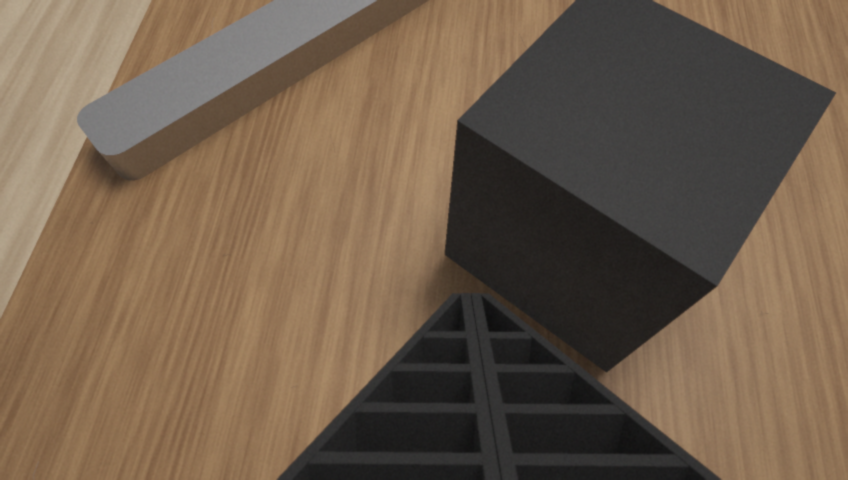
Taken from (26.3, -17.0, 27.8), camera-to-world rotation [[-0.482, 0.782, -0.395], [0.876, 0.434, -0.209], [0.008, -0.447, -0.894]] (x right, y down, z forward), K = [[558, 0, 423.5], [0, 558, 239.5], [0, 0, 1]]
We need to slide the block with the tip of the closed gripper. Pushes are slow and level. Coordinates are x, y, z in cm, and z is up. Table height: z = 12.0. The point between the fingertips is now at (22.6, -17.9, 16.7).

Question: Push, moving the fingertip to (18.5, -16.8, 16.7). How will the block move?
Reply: It slides along with almost no turn.
